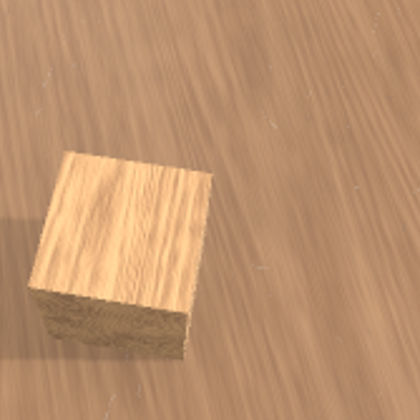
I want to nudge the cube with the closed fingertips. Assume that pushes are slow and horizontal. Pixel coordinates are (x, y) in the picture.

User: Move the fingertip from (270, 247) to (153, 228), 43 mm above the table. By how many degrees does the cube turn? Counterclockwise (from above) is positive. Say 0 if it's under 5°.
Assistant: 20
